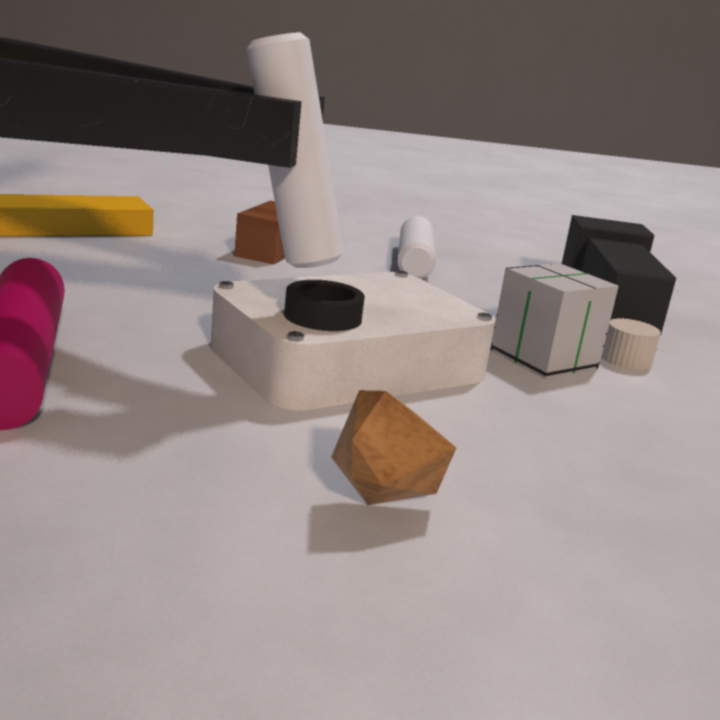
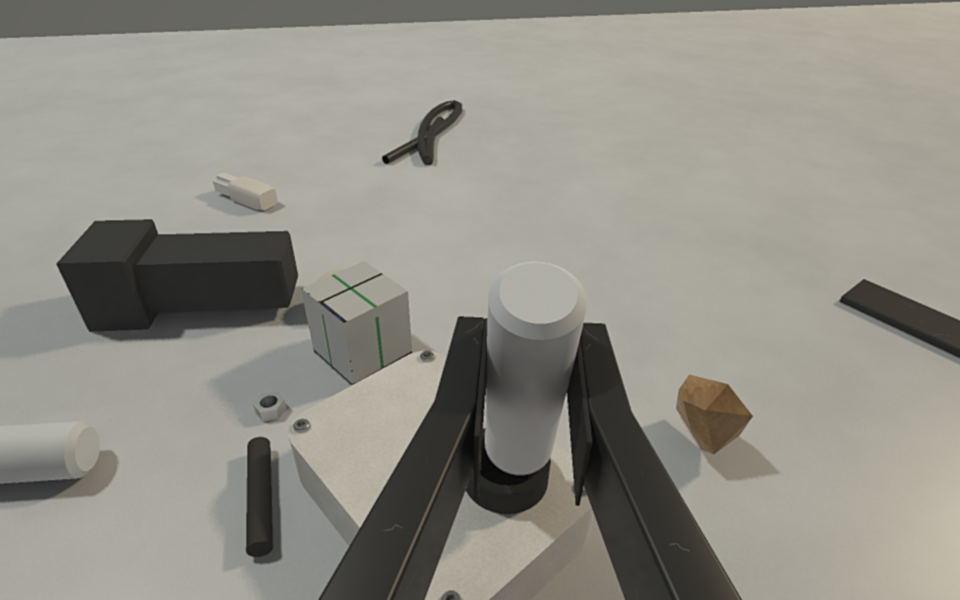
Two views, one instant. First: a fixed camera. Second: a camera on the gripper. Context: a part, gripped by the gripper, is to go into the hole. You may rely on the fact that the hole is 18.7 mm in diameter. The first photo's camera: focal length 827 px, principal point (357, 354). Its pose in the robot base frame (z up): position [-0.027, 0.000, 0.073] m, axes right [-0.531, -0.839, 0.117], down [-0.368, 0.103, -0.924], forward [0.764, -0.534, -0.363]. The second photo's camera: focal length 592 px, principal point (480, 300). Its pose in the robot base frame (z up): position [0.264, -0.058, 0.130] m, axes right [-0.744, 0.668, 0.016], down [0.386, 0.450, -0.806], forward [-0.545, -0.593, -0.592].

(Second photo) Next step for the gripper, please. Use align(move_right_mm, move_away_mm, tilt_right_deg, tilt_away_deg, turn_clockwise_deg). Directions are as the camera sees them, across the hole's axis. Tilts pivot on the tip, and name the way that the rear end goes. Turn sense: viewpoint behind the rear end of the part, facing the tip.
align(-3.1, 3.3, -1, 16, 0)
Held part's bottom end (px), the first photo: (315, 262)
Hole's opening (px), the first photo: (325, 291)
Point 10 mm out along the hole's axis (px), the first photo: (329, 260)
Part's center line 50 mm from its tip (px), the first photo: (286, 94)
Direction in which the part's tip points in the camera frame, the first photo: [0.15, 0.94, 0.31]
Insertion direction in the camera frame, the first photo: [-0.12, 0.92, 0.36]
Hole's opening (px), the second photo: (506, 456)
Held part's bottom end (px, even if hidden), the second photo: (518, 444)
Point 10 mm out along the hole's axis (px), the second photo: (508, 432)
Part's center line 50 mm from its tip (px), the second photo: (532, 340)
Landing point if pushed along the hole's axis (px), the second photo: (516, 467)
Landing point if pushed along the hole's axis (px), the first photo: (312, 291)
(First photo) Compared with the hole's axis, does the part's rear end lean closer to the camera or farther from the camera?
Farther
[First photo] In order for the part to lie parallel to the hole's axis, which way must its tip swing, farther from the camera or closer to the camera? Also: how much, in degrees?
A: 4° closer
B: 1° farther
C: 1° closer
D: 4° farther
D
